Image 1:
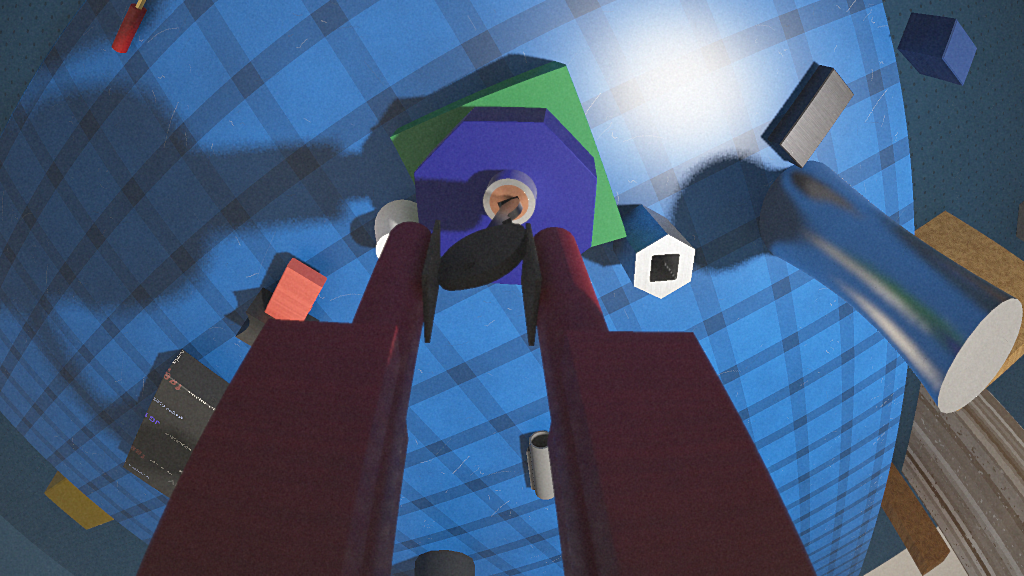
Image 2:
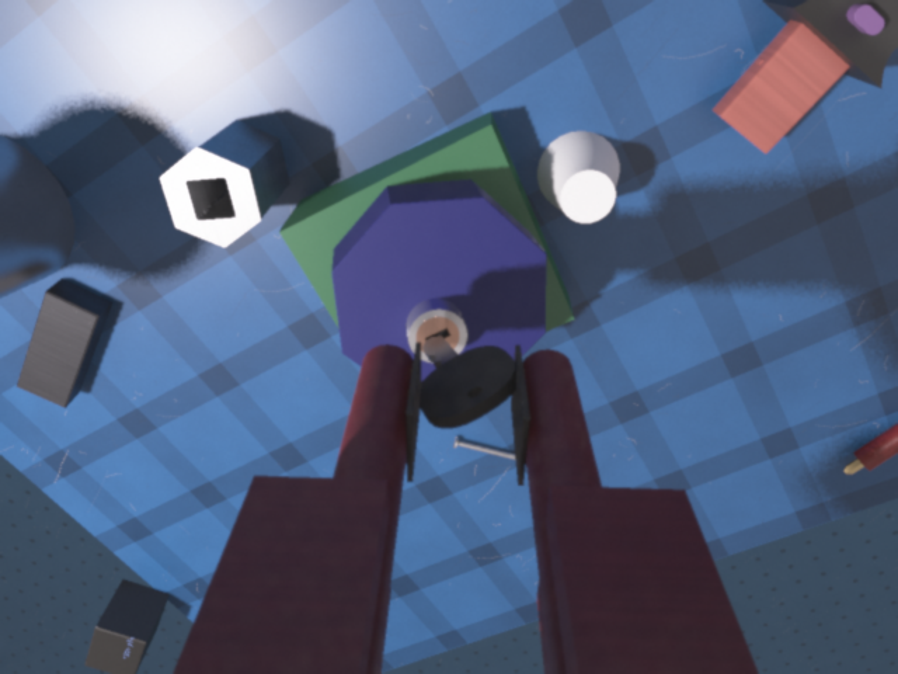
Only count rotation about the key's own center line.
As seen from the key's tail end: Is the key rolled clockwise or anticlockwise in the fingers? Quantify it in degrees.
anticlockwise, 28°
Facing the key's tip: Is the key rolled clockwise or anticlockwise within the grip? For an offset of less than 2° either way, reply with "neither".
clockwise
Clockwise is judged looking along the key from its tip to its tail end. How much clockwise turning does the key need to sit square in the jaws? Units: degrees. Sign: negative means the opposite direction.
-28
